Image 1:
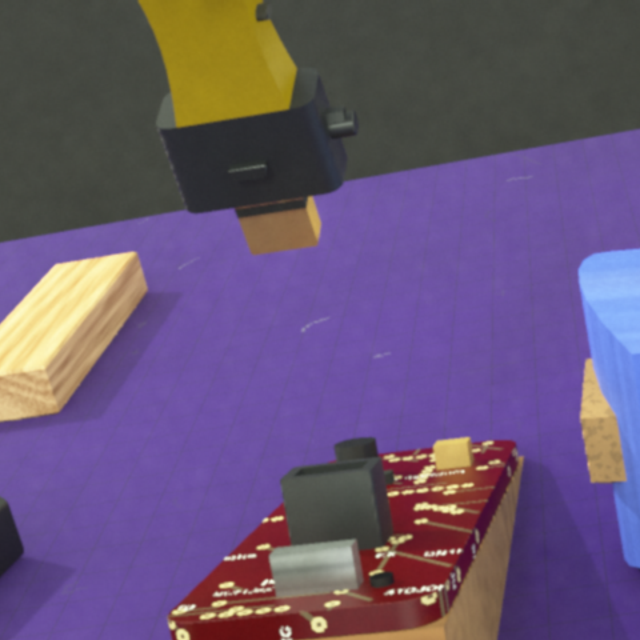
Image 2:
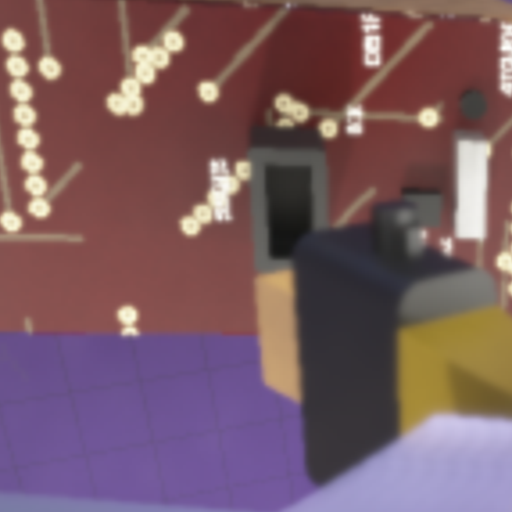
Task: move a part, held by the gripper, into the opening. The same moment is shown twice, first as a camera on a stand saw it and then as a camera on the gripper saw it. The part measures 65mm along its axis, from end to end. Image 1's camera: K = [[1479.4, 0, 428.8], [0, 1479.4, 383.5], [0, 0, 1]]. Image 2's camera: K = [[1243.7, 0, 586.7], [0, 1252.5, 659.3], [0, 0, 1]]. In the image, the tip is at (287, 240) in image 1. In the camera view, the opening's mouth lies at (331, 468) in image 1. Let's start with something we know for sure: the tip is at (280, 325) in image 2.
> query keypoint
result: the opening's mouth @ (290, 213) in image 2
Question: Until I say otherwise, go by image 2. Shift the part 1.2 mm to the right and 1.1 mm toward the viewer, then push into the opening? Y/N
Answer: No. Swing the part's rear end 33° to the left, pivoting on its tip. Then make that move, and guide it straight in.
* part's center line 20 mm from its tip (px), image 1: (243, 114)
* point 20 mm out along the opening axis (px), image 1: (306, 322)
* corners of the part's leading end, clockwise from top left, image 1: (257, 236), (320, 226), (317, 245), (253, 255)
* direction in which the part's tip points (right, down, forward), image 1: [0.21, 0.72, 0.66]
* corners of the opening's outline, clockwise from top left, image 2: (263, 164), (311, 166), (314, 259), (269, 258)
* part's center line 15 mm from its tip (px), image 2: (388, 379)
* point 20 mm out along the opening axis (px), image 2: (292, 272)
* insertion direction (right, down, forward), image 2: [-0.20, -0.56, 0.80]
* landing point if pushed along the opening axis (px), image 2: (278, 223)
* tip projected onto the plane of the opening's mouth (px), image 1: (325, 467)
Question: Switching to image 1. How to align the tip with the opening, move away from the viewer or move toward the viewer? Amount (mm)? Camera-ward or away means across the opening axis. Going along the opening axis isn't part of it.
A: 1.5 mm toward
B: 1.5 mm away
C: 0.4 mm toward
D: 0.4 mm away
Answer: A
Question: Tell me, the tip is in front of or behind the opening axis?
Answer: behind
